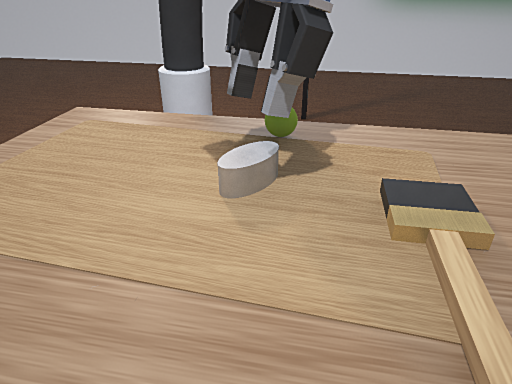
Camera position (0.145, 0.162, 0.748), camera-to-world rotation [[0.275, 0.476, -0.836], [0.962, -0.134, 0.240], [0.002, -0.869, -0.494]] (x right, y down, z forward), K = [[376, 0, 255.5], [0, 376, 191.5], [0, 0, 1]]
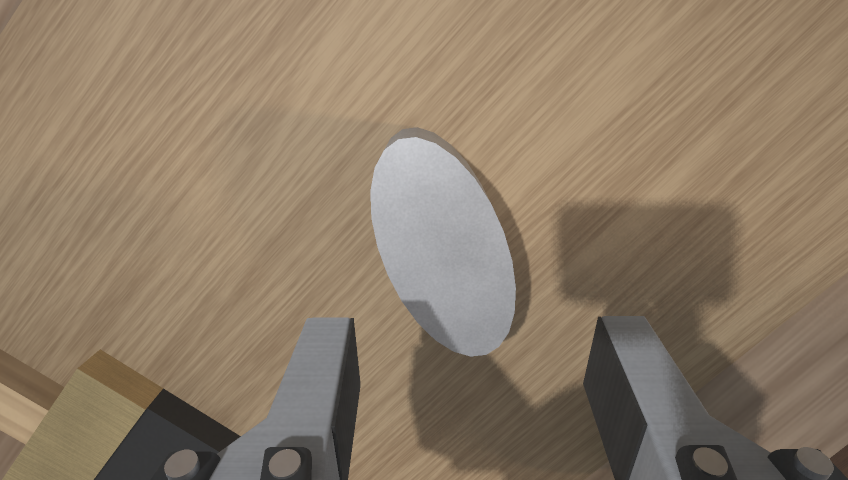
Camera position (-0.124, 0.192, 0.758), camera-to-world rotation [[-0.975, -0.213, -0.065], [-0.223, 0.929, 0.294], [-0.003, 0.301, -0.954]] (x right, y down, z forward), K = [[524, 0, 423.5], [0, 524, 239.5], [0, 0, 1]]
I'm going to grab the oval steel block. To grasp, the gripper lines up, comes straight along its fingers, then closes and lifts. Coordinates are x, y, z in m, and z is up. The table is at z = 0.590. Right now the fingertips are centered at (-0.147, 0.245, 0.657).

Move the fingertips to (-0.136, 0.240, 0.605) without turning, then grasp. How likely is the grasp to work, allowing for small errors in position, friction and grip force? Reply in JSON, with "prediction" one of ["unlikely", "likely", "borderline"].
{"prediction": "borderline"}

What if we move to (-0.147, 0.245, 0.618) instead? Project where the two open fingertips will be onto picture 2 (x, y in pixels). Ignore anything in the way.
(374, 283) and (548, 282)

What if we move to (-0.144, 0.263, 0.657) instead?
(329, 418) and (551, 417)

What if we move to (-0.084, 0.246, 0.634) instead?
(123, 260) and (322, 259)

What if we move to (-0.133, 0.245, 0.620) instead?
(326, 275) and (503, 274)
